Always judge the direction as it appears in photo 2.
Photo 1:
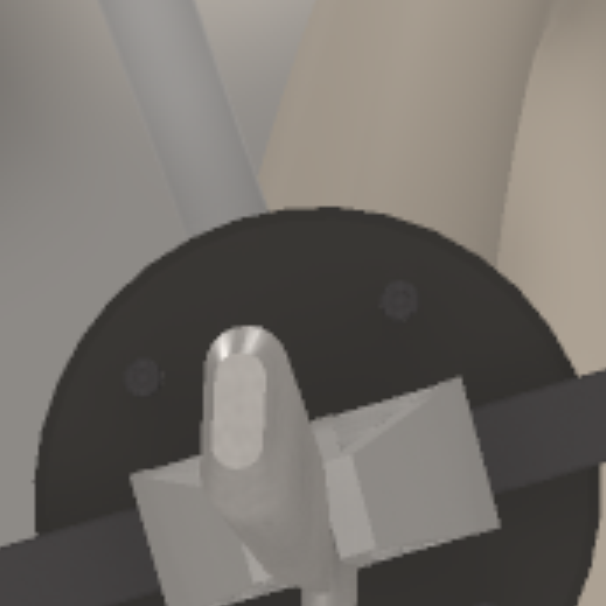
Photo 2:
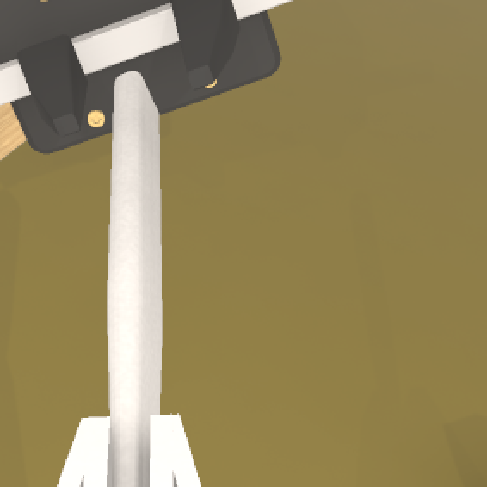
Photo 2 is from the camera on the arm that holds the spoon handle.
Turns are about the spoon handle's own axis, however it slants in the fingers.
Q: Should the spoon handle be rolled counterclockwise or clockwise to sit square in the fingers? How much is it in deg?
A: 18° clockwise
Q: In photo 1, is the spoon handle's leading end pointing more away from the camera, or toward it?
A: toward
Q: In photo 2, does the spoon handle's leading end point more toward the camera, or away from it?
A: away
